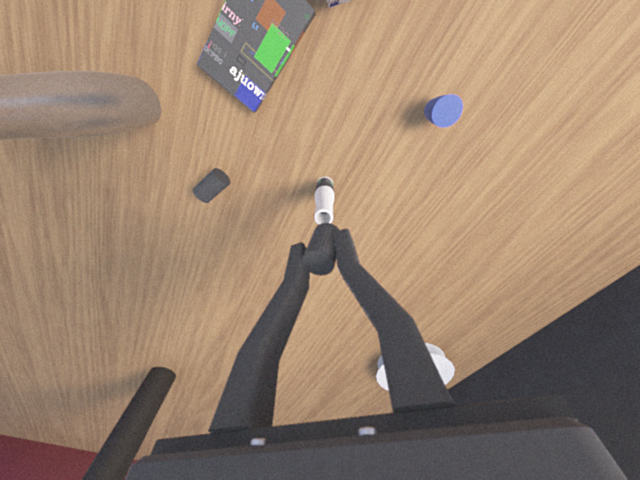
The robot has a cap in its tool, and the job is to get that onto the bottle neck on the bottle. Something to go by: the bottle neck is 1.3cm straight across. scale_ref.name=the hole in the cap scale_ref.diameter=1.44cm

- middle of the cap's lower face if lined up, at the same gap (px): (323, 228)
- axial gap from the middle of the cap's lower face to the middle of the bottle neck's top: 16.1 mm
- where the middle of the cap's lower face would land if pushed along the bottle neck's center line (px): (327, 223)
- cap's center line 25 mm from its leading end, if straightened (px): (327, 256)

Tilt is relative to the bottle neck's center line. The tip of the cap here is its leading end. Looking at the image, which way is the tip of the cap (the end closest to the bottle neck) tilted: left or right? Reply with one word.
right

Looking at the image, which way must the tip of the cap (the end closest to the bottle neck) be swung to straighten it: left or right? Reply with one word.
left
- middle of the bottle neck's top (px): (323, 218)
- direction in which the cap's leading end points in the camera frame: [0.20, -0.57, 0.80]
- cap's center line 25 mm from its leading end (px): (319, 258)

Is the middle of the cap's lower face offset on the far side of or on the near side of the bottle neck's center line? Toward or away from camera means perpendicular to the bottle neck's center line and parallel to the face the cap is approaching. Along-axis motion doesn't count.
far side

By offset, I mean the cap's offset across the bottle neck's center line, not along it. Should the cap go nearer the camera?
Yes
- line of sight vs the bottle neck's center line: 26°

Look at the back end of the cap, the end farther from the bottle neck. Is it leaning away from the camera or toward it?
Away
